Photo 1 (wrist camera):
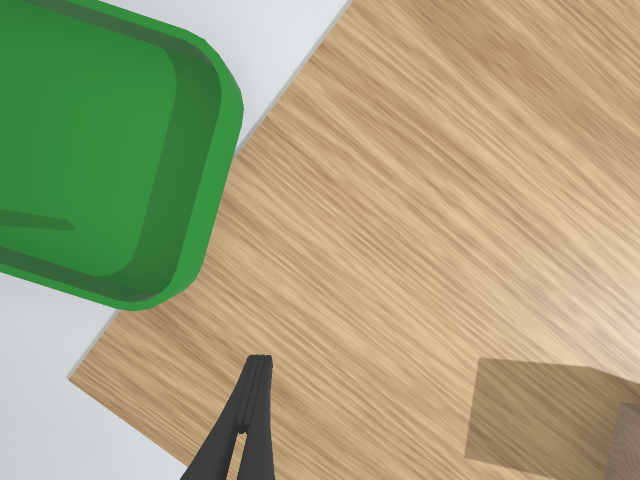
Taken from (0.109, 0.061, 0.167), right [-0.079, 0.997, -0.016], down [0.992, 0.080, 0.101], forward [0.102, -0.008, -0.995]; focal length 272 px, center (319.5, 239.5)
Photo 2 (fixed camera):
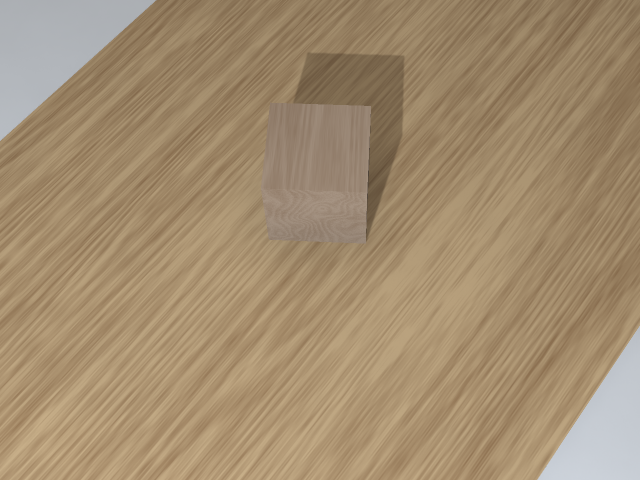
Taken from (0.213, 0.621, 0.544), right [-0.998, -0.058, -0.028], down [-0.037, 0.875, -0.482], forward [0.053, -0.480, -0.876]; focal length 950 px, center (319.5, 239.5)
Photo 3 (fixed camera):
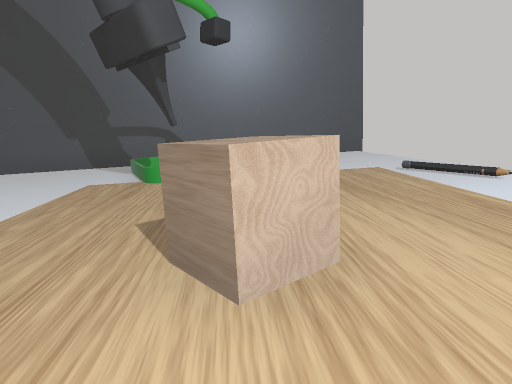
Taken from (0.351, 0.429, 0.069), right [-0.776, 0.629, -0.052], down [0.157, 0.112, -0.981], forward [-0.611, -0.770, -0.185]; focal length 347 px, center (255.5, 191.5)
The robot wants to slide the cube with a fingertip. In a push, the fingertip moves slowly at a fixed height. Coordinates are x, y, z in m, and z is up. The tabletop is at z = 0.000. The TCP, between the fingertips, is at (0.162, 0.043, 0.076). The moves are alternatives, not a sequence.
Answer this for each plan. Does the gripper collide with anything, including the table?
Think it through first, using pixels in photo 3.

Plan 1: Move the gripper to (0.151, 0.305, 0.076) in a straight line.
Path of the gripper's tip: (174, 125) to (379, 109)
Height above the table: 0.076 m to 0.076 m
Nothing is in the way.
Answer: No

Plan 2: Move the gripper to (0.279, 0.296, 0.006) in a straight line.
Path of the gripper's tip: (174, 125) to (202, 271)
Height above the table: 0.076 m to 0.006 m
After 0.229 m, a finger hits the cube at (165, 143).
Answer: Yes
